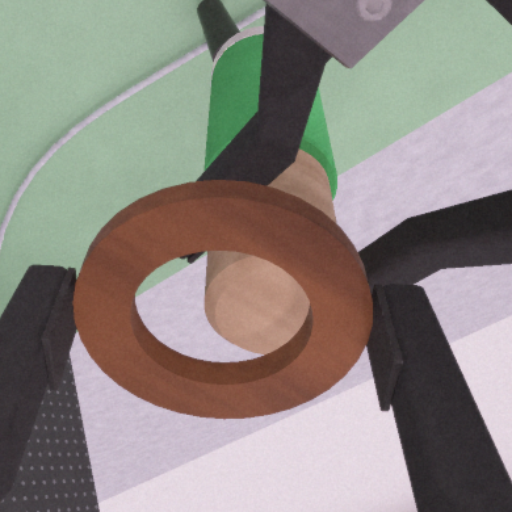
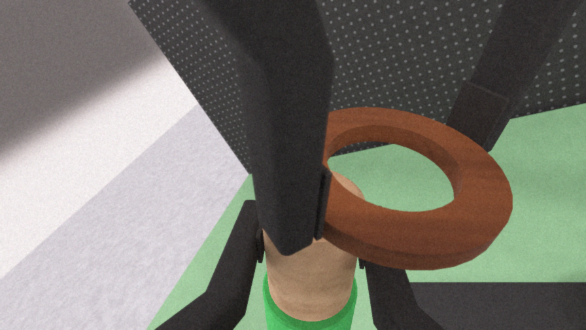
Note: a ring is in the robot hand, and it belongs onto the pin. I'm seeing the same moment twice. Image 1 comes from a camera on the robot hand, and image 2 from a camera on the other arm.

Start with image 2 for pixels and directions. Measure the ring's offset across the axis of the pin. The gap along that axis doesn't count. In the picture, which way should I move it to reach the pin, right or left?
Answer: left

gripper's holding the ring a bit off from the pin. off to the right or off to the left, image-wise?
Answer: to the right

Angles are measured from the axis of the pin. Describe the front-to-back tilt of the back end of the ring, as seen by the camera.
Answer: Leaning toward the camera

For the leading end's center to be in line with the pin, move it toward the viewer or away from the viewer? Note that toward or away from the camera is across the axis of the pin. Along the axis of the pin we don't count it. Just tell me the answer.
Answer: Away

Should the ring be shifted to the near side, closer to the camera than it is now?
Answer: No

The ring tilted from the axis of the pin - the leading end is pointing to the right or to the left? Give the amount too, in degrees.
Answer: 3° left

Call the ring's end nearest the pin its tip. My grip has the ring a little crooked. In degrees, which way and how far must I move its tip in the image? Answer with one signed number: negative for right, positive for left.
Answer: -3°

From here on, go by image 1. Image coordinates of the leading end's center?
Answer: (221, 301)

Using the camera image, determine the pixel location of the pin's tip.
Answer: (277, 315)

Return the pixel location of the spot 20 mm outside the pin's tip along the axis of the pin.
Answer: (283, 418)

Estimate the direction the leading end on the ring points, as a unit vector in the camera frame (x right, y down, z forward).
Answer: [0.06, -0.56, 0.83]

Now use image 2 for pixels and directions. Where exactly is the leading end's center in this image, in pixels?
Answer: (387, 178)

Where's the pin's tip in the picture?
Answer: (313, 194)

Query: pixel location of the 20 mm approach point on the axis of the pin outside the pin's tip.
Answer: (315, 118)

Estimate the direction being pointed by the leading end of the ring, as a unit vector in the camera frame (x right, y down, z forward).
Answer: [-0.03, 0.76, 0.65]

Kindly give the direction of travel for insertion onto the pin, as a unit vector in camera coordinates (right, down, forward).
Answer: [0.01, 0.80, 0.60]

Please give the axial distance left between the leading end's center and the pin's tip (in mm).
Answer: 8.9

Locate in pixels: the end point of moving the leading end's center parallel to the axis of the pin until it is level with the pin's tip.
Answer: (380, 209)

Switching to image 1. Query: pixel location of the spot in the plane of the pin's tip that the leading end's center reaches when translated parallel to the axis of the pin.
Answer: (223, 260)
